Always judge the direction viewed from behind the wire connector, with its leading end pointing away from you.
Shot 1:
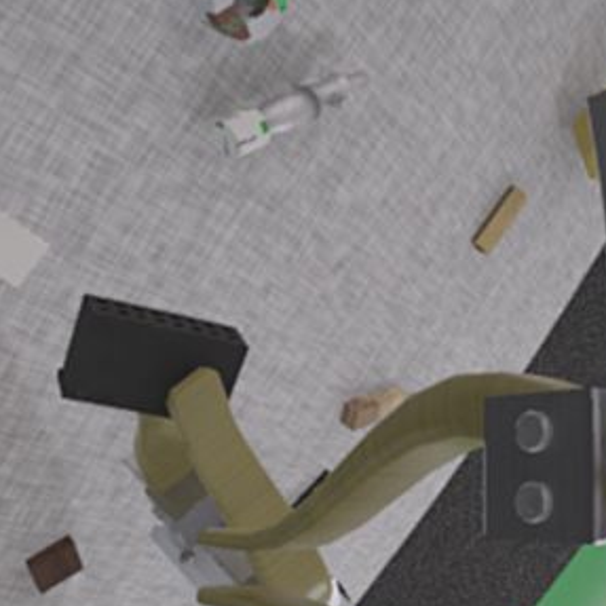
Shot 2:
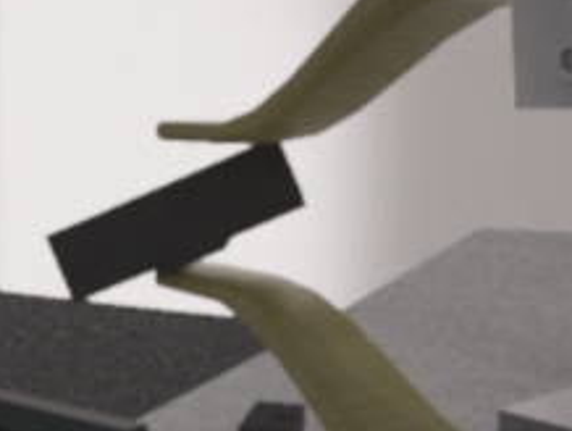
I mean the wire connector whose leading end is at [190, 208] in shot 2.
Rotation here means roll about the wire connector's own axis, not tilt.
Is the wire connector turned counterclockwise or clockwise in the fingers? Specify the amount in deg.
24.1° counterclockwise
